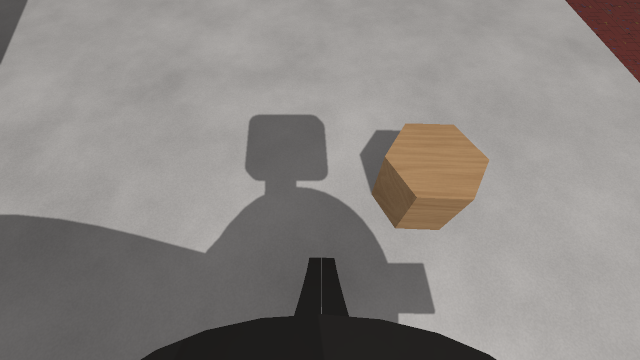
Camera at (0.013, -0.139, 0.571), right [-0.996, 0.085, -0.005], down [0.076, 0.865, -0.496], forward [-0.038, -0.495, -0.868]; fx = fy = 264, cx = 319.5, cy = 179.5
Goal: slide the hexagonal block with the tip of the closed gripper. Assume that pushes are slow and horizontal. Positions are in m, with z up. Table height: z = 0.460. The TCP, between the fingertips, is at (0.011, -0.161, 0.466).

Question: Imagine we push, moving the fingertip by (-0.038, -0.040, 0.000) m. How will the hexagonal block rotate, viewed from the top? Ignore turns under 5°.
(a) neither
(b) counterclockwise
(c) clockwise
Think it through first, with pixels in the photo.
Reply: The push goes from (321, 265) to (394, 170).
In the photo, it goes mostly up.
The center of mass is at (422, 179). Projected to the push's height, it's at (416, 189).
The push's line passes left of the center of mass.
Pushing up, left of the center of mass, turns it clockwise.
Answer: c

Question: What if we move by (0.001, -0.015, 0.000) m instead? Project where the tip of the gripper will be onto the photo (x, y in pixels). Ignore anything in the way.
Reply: (316, 227)
